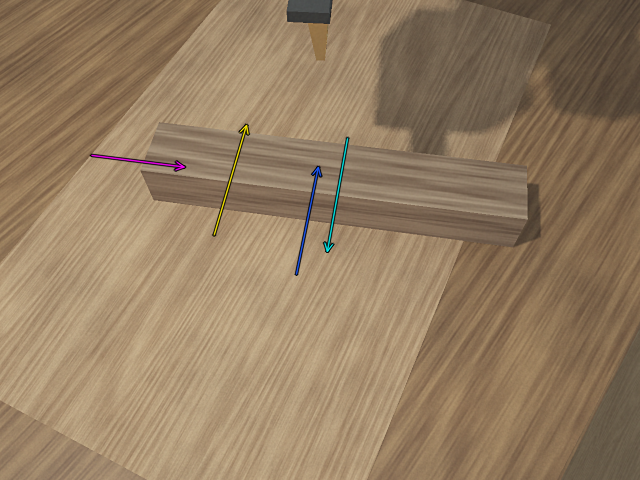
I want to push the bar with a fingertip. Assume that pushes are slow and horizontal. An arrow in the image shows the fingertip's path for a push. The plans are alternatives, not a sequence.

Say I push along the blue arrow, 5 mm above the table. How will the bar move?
It slides, and turns clockwise by about 25° (seen from above).

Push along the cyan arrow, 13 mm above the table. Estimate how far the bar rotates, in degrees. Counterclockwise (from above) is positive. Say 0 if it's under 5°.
-25

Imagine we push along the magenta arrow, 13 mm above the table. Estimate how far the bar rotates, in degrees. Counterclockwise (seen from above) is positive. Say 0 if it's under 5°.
0
